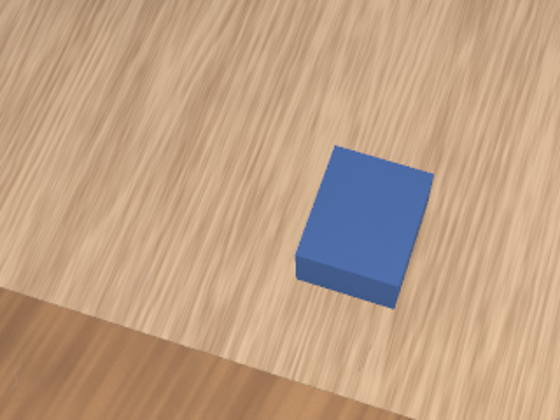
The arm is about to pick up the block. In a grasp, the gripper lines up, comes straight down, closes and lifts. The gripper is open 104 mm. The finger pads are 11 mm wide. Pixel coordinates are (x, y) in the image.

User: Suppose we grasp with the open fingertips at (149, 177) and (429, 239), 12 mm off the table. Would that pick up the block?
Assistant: Yes.
